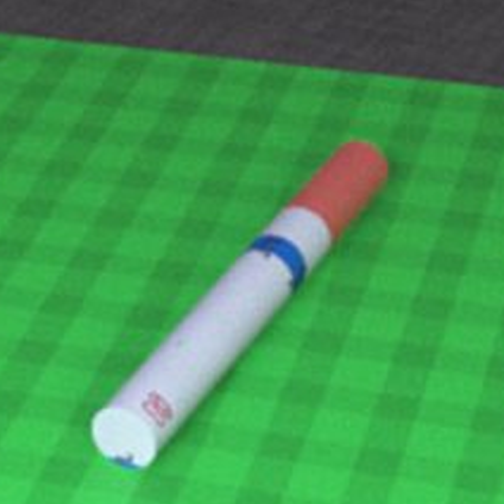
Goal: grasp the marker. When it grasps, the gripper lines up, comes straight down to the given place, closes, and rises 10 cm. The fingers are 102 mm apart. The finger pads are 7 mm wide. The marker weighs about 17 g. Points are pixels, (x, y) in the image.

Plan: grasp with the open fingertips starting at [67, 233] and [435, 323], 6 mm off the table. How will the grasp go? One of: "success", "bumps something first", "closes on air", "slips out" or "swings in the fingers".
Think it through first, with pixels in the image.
Way in: clear.
The fingers overlap it by 10 mm from their tips.
Width at the pads: 16 mm
Once gripped, the pads press on it head-on.
Weight: about 17 g
Center of mass: [253, 289], 7 mm horizontally from the middle of where it's gripped
The pads can hold that.
Answer: success
